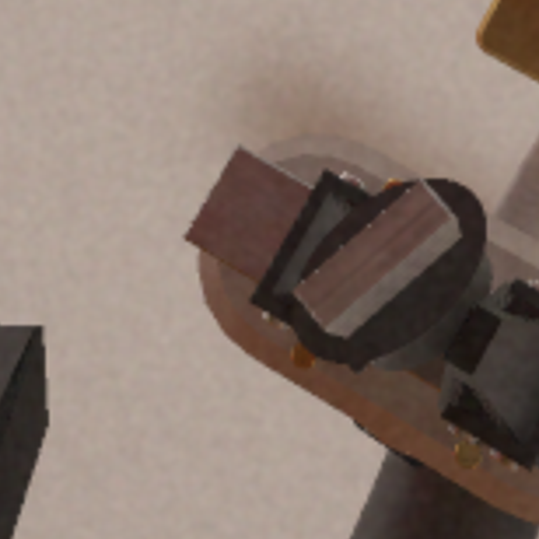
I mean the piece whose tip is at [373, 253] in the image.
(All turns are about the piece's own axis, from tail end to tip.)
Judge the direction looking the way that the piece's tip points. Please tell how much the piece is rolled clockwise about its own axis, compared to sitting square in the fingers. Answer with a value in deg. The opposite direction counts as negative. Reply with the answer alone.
-20
